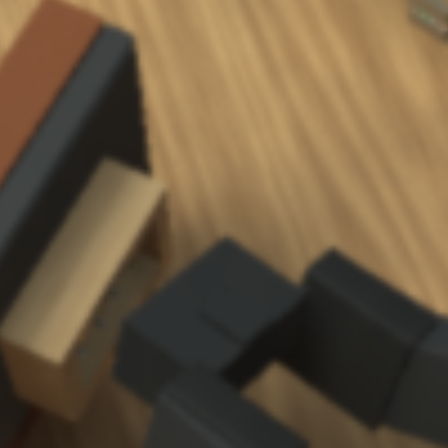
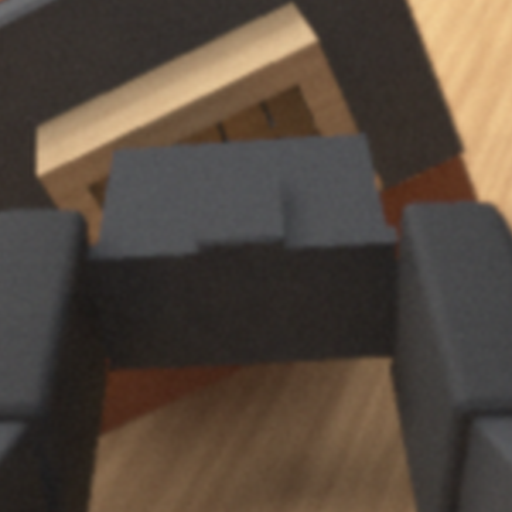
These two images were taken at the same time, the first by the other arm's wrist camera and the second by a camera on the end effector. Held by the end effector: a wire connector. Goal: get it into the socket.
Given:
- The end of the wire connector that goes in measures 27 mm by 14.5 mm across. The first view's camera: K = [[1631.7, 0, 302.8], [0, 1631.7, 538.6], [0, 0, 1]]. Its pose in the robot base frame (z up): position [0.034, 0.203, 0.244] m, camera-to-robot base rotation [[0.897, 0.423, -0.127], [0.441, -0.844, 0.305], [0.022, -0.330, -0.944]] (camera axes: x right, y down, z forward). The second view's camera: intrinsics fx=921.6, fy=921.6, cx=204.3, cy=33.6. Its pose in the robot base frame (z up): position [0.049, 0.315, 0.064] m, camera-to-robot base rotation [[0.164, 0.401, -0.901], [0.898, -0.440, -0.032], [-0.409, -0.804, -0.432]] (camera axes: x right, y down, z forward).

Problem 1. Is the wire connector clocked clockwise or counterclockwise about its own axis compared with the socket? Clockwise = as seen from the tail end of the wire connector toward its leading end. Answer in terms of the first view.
Clockwise

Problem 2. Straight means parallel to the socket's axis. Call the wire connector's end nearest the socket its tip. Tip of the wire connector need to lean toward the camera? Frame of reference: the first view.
Yes

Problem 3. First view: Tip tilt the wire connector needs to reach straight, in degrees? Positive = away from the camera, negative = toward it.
-4°

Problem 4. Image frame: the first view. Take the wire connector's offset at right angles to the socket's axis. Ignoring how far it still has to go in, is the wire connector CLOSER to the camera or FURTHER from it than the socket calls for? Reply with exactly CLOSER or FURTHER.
CLOSER

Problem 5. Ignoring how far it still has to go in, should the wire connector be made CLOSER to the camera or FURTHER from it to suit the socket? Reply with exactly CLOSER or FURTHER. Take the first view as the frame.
FURTHER

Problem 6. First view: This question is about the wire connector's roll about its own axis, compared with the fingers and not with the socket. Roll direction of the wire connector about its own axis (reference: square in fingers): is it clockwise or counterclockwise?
Counterclockwise

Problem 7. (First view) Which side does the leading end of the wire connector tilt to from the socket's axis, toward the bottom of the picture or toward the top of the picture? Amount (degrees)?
Up, 11°

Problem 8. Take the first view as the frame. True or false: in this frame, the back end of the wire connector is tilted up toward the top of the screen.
False

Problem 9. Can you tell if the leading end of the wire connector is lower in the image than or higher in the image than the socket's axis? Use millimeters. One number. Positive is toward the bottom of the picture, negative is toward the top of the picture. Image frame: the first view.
-3.5

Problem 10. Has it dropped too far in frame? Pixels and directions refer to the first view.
No
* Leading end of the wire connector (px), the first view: (167, 304)
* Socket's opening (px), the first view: (120, 306)
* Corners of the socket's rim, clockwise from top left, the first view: (156, 217), (161, 262), (84, 393), (74, 353)
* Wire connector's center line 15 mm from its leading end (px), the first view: (239, 356)
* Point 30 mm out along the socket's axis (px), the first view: (282, 380)
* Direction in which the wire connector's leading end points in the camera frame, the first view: [-0.79, -0.59, 0.18]
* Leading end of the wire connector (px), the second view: (243, 193)
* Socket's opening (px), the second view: (217, 182)
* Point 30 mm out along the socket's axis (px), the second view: (275, 362)
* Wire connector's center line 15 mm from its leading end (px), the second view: (245, 291)
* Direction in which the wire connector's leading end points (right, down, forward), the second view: [0.02, -0.49, 0.87]
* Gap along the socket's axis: 7.6 mm
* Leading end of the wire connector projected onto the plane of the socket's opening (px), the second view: (230, 157)
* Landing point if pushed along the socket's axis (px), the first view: (127, 286)

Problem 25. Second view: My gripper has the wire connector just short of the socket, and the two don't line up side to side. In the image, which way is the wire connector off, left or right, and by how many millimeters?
Right, 2.4 mm

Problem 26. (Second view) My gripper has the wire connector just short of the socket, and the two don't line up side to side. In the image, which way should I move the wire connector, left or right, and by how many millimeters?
Left, 2.4 mm
